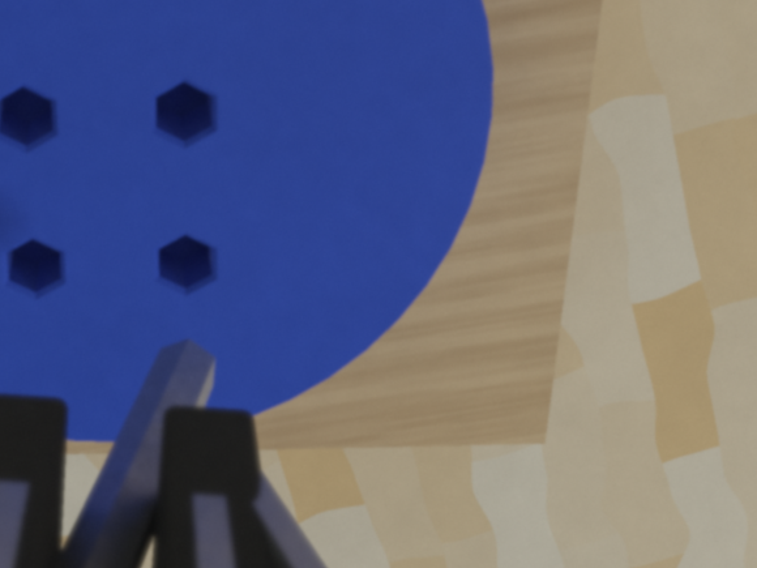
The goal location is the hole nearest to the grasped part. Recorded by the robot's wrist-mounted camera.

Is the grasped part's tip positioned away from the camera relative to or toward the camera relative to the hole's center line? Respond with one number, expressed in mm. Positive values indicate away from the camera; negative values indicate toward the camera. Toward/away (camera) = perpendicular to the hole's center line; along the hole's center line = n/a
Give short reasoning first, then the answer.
Tip at (187, 365), hole at (185, 264)
Gap along the axis ≈ 18.7 mm
Pushed straight in, it lands at (179, 272)
Its miss has a component of 7.1 px away from the camera
Scale that way ≈ 8.11 px/mm
Offset = 7.1 / 8.11 = 0.9 mm
So: 0.9
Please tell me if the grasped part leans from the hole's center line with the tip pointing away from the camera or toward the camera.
Away
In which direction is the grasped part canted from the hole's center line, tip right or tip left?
Right
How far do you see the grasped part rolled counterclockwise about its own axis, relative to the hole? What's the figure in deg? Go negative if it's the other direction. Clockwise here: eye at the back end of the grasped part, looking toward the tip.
-4
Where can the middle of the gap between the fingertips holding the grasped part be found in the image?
(109, 504)
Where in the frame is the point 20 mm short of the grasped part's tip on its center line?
(138, 476)
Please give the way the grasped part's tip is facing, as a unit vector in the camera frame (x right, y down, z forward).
[0.26, -0.35, 0.90]
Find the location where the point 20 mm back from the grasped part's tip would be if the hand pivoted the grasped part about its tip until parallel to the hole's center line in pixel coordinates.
(199, 495)
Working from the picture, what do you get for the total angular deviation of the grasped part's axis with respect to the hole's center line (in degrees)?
15
